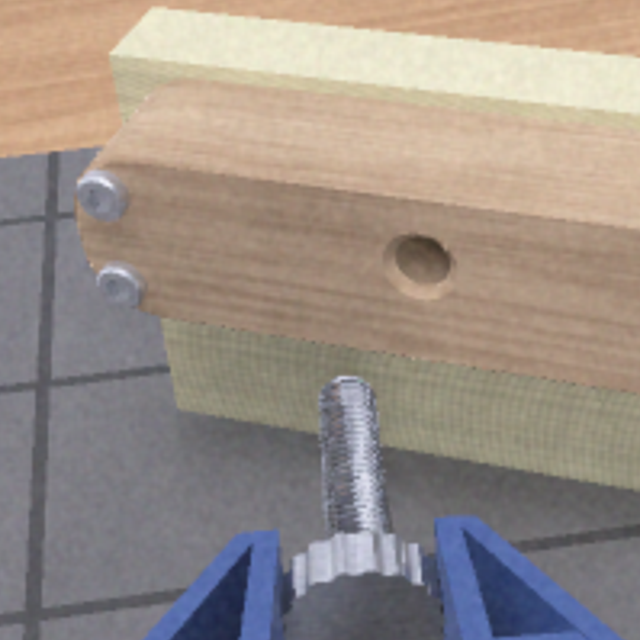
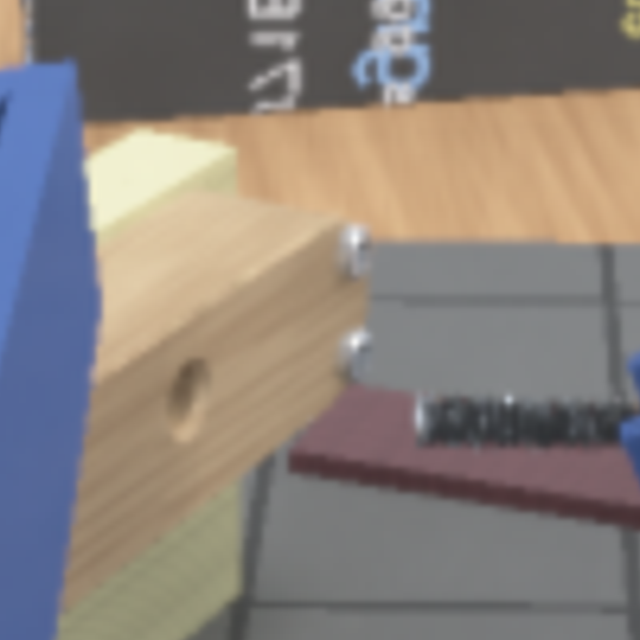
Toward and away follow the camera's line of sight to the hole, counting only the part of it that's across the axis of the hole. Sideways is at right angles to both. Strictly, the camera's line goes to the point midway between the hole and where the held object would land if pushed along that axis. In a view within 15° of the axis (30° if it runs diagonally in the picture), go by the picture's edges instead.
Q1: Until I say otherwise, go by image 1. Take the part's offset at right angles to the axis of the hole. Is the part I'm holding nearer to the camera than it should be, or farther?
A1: It's nearer than it should be.

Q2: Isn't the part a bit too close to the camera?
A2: Yes

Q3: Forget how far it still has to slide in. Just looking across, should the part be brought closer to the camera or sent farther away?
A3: farther away

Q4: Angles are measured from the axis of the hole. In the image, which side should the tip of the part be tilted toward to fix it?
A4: Right

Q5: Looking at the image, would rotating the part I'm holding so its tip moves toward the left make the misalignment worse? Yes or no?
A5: Yes

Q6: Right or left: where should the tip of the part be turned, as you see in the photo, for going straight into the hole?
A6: right

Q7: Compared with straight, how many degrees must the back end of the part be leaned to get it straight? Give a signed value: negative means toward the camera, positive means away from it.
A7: +10°
